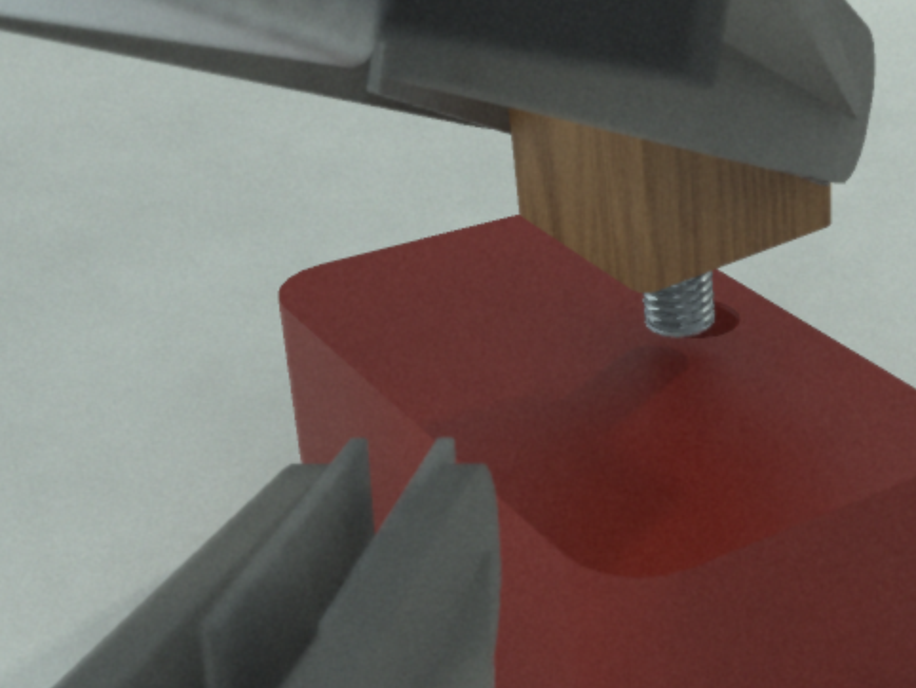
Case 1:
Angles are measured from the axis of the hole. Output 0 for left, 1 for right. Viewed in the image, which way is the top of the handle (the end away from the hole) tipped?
0
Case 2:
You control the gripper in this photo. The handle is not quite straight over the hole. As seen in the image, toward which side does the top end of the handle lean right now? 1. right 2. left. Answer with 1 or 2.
2
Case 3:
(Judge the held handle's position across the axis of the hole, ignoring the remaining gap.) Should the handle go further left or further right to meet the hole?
right
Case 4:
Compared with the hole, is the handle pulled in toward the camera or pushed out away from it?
Pulled in
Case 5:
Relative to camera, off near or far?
Near
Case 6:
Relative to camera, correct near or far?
Far
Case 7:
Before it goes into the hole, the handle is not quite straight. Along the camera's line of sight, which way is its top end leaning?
Toward the camera
